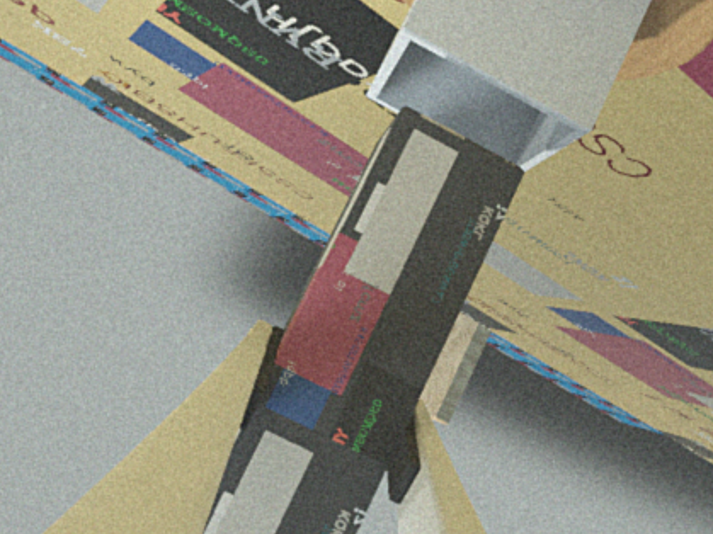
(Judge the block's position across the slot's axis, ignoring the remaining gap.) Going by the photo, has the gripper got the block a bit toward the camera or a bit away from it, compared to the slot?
A bit toward the camera, 1.5 mm.
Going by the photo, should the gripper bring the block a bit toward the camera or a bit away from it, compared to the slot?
A bit away from the camera, 1.5 mm.
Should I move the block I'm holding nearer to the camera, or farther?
I should move it farther.
